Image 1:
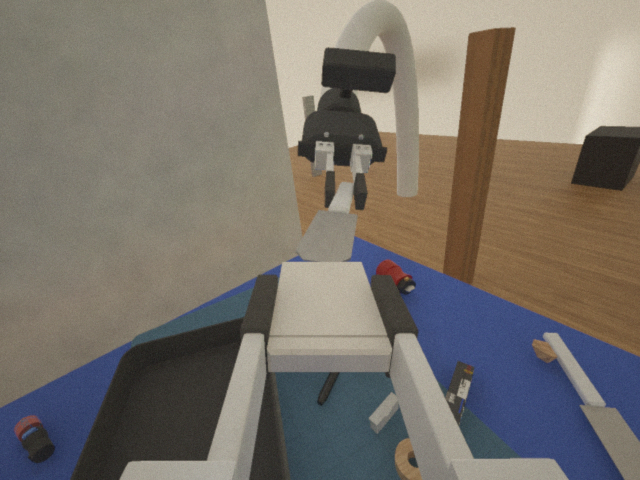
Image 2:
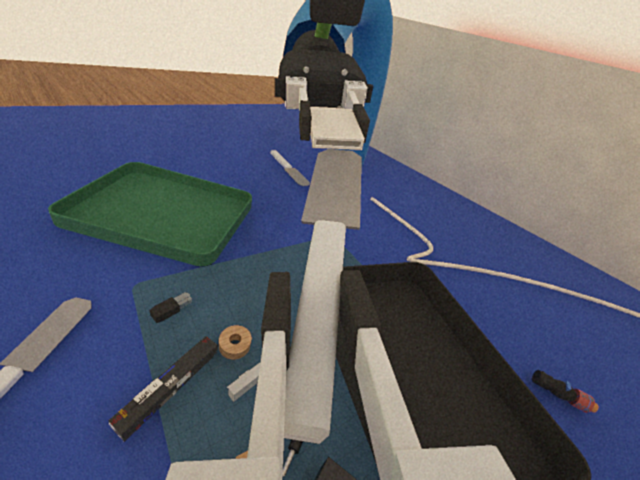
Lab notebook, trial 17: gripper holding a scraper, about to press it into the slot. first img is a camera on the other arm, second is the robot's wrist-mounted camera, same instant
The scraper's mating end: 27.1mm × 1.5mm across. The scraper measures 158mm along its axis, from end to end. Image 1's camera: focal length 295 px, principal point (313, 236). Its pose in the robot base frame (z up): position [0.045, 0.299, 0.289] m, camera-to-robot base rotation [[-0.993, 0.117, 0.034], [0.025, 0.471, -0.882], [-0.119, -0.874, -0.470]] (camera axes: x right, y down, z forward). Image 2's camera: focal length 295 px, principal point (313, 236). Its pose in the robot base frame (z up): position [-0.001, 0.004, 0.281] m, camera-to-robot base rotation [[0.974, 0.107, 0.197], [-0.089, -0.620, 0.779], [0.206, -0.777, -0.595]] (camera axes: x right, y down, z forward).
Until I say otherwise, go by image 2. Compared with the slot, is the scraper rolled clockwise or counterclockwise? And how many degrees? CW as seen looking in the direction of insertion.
counterclockwise, 3°
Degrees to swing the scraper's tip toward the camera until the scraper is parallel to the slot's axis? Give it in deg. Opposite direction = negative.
4
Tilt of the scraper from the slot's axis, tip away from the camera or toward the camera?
away
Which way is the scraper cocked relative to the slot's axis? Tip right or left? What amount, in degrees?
right, 11°
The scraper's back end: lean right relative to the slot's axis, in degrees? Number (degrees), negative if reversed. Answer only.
-11
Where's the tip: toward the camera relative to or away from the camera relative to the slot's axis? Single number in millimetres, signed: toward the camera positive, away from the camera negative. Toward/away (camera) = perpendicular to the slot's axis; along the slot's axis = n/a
-1
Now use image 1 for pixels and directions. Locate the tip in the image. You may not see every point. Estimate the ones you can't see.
(320, 262)
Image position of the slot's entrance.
(321, 269)
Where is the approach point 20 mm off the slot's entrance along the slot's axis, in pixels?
(320, 250)
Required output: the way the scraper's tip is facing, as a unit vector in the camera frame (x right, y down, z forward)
[-0.19, 0.37, -0.91]
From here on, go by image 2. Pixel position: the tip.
(340, 150)
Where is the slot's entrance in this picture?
(338, 143)
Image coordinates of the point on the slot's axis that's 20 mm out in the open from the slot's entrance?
(342, 158)
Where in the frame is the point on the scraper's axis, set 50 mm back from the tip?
(334, 195)
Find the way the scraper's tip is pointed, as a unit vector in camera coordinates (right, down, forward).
[0.13, -0.68, 0.72]
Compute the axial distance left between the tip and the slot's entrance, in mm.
8 mm
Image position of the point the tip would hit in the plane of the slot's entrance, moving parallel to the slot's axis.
(338, 144)
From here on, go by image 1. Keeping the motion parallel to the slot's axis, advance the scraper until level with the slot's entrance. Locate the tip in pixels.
(320, 271)
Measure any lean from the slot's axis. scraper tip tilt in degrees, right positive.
-11
